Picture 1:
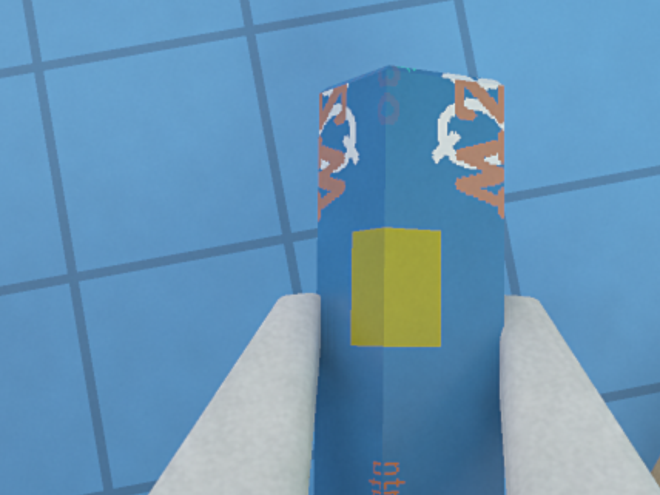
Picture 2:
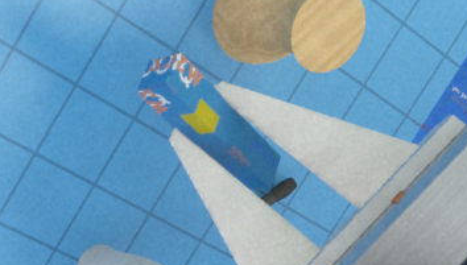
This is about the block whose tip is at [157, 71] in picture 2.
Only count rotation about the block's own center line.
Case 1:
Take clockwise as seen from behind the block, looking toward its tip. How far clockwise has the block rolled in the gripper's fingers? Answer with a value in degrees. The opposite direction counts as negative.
32

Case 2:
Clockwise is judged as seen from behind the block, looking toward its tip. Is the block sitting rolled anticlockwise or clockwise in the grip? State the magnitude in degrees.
Clockwise, 32°
